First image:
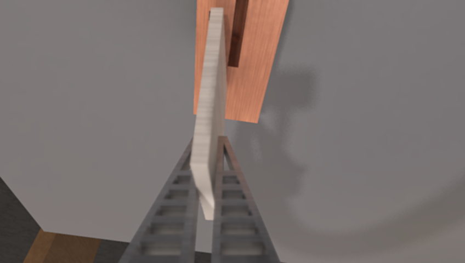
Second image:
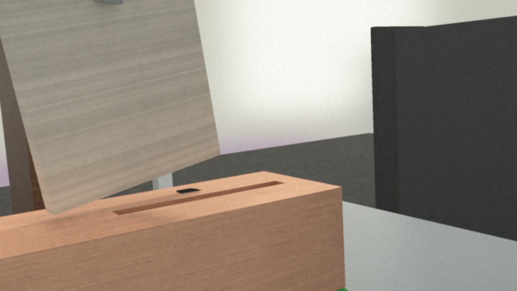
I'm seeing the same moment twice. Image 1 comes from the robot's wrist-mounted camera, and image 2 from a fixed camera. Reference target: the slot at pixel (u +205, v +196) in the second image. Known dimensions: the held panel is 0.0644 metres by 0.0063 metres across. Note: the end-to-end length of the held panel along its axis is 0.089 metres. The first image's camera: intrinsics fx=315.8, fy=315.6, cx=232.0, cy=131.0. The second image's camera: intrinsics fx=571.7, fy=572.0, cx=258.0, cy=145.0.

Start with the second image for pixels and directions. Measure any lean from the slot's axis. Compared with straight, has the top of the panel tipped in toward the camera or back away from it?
It has tipped 7 degrees in toward the camera.
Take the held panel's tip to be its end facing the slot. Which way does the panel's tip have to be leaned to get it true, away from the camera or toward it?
Toward
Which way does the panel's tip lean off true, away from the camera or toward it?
Away
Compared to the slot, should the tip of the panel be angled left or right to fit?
Left.
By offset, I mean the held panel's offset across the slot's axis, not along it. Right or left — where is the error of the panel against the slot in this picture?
Left
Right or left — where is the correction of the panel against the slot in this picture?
Right
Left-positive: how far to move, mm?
-21.2 mm
